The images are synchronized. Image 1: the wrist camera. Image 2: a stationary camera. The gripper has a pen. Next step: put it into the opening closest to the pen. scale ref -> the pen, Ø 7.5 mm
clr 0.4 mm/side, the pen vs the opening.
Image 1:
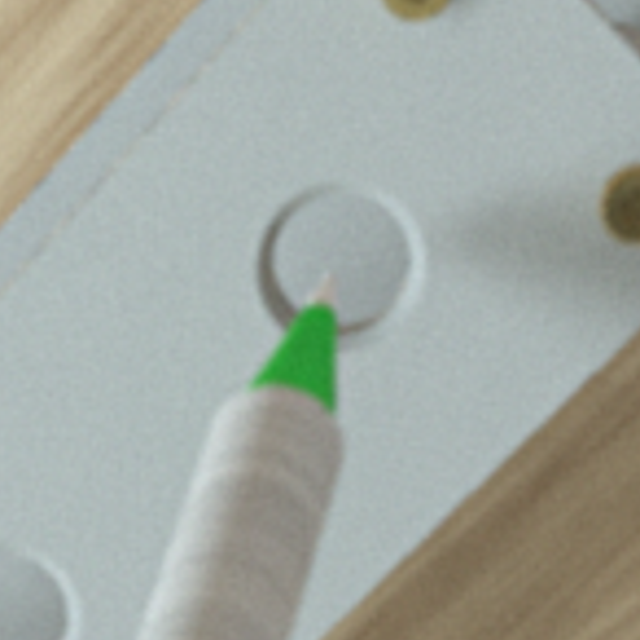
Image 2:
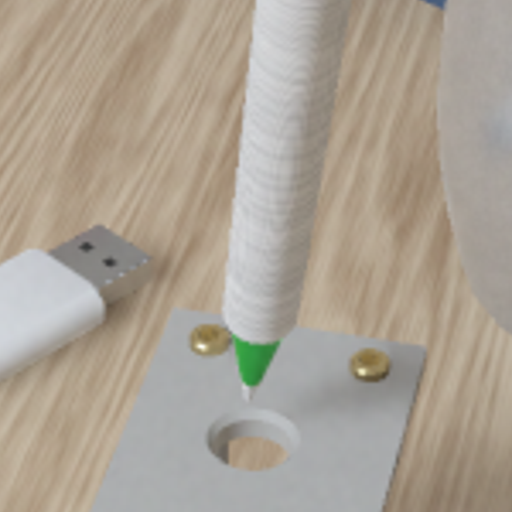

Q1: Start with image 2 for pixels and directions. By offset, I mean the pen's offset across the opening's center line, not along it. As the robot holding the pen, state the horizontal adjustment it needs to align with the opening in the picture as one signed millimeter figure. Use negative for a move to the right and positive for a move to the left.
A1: -0.6 mm
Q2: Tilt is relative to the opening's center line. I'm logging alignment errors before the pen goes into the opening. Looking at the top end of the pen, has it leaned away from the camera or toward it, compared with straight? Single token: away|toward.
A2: toward
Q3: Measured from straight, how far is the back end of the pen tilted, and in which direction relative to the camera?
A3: 19°, toward the camera
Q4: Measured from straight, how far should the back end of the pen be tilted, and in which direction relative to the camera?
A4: 19°, away from the camera
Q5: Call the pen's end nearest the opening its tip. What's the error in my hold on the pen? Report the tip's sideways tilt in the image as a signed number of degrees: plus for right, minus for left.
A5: -3°
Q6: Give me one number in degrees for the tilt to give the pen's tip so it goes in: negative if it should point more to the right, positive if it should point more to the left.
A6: -3°
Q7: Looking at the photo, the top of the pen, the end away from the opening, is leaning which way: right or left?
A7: right
